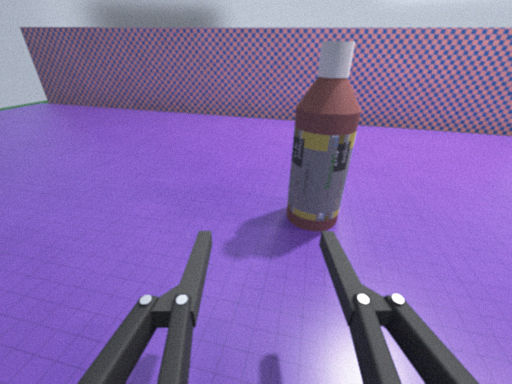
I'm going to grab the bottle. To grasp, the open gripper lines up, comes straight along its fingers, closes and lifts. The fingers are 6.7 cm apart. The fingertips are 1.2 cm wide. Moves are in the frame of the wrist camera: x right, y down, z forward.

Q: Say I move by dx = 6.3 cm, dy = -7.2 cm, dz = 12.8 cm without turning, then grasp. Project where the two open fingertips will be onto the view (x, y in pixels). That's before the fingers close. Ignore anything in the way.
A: [287, 153] and [346, 154]

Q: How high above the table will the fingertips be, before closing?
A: 7.6 cm

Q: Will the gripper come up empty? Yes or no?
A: No

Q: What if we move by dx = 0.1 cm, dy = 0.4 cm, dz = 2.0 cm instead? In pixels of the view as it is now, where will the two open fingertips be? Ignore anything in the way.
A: [218, 238] and [314, 238]

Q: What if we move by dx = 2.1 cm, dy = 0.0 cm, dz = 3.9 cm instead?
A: [248, 228] and [334, 228]

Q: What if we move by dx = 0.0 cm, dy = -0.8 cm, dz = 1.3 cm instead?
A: [215, 222] and [315, 223]

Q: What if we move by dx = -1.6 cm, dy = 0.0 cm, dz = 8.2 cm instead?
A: [210, 221] and [281, 222]
